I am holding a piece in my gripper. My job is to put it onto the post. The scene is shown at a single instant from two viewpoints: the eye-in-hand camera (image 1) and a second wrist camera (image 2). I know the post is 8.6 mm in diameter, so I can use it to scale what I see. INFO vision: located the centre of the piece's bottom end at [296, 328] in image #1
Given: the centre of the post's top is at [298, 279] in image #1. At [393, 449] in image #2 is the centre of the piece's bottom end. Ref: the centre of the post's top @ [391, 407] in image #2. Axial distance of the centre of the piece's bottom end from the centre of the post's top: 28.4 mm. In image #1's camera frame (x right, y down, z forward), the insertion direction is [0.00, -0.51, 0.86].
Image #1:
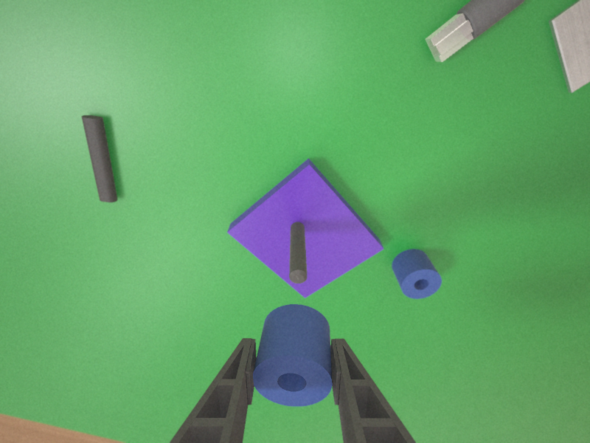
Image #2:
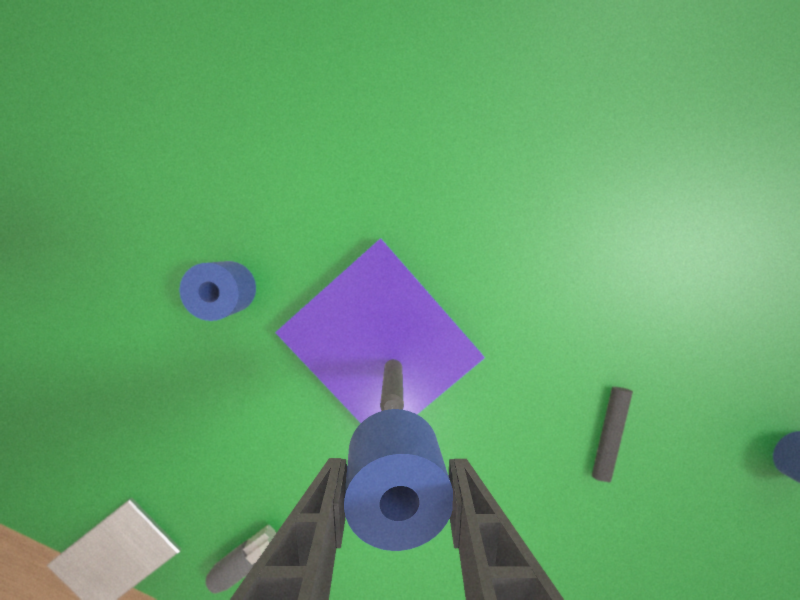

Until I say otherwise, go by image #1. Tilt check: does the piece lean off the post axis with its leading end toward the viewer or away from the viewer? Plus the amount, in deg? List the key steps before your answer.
If it were straight, the piece would be seen about 51° from end-on
It's seen about 48° from end-on
Its rear end leans 51 - 48 = 3° toward the viewer, so its leading end points away from the viewer
Final answer: 3° away

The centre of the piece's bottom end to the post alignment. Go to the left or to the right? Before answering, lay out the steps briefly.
Leading end at [296, 328], post at [298, 279]
Gap along the axis ≈ 28.4 mm
Pushed straight on, it lands at [296, 278]
Its miss has a component of 1.9 px to the left
Scale that way ≈ 2.14 px/mm
Offset = 1.9 / 2.14 = 0.9 mm
Final answer: Right

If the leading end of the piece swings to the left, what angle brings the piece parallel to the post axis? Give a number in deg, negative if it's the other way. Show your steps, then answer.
Leading end at [296, 328]
20 mm back along its center line: [292, 377]
If it were straight, that would be at [296, 380]
The difference has a component of 4.6 px to the left
At about 3.11 px/mm, that's 4.6 / 3.11 = 1.5 mm
Its rear end leans asin(1.5 / 20) = 4° that way, so its leading end points to the right
Final answer: 4

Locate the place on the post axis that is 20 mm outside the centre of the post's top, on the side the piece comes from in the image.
[298, 312]

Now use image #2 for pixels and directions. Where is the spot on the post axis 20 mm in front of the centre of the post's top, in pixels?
[390, 434]

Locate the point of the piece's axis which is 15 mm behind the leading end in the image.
[397, 484]

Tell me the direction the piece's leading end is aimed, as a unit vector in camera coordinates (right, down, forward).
[-0.08, -0.19, 0.98]

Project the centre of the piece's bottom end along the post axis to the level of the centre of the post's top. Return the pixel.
[394, 408]

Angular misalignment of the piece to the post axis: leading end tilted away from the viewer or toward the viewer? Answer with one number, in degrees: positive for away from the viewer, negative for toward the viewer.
-3

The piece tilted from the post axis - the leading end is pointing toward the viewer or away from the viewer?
Toward
